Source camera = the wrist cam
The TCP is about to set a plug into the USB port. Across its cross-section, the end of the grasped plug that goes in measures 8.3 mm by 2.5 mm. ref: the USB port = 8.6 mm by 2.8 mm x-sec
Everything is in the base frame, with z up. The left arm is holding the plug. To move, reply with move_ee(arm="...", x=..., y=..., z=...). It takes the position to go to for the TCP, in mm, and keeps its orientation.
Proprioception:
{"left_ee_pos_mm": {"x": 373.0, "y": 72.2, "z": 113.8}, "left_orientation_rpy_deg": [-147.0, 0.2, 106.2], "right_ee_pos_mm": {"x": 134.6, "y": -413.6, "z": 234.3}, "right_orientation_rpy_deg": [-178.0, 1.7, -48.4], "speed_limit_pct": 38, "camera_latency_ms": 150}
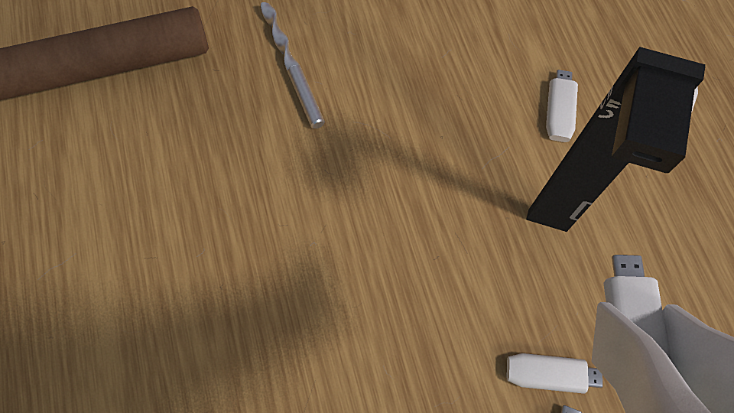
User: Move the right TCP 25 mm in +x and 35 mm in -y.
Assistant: move_ee(arm="right", x=159.6, y=-448.6, z=234.3)
